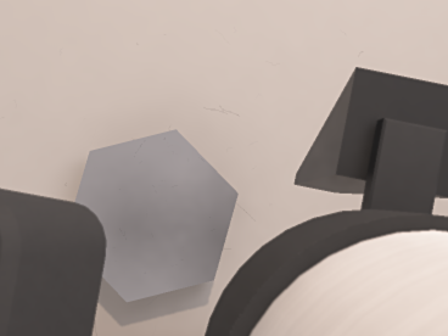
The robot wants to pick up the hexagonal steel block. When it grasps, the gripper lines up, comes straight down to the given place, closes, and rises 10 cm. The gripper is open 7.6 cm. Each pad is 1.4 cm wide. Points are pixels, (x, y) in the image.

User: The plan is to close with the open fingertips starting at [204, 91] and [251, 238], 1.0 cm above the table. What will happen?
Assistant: A finger catches its edge, and pushes it aside.
